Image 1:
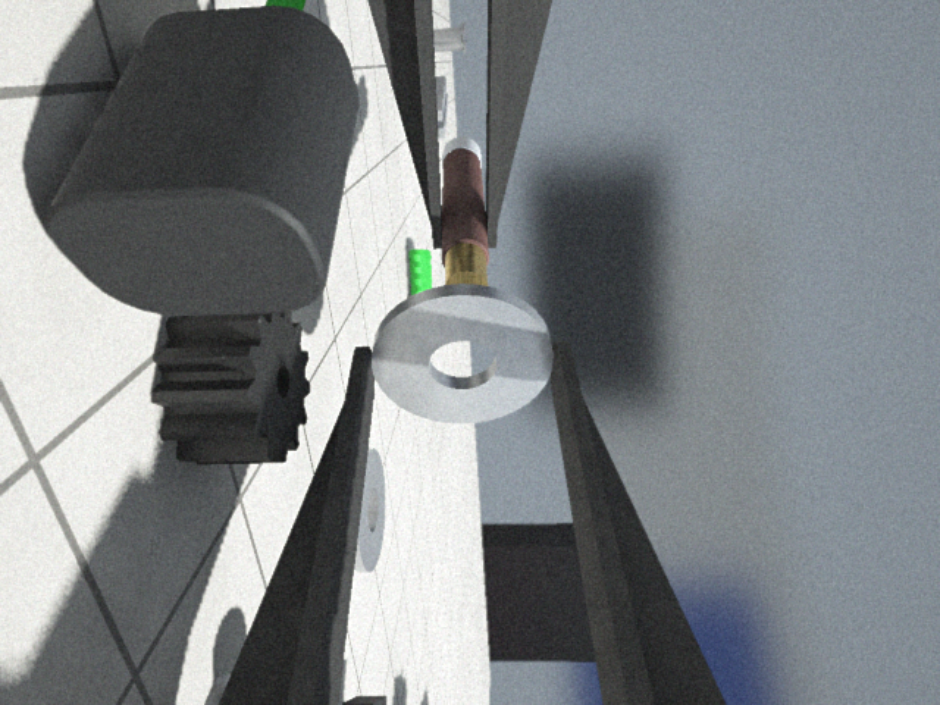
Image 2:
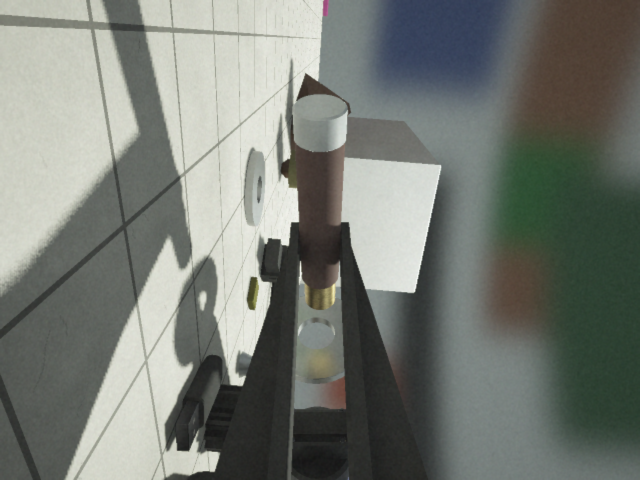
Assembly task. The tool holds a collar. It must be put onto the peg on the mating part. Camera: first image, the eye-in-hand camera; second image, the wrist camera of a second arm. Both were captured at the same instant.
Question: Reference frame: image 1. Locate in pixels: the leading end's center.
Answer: (462, 353)
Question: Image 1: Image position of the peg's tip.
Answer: (466, 289)
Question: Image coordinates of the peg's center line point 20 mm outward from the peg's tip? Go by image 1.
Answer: (468, 333)
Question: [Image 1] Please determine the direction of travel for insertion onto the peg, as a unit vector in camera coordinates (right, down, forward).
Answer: [-0.03, -0.70, 0.72]
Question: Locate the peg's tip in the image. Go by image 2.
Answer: (319, 297)
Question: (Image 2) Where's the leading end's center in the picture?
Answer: (316, 332)
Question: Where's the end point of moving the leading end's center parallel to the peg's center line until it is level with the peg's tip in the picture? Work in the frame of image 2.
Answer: (316, 297)
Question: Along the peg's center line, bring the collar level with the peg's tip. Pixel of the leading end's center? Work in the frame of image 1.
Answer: (460, 289)
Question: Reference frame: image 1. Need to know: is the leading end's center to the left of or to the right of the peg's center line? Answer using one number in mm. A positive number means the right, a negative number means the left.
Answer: -1.7
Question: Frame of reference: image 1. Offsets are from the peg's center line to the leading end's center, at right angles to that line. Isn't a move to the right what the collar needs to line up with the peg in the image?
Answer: Yes
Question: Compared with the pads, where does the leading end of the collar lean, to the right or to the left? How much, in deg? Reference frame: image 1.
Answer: 0°
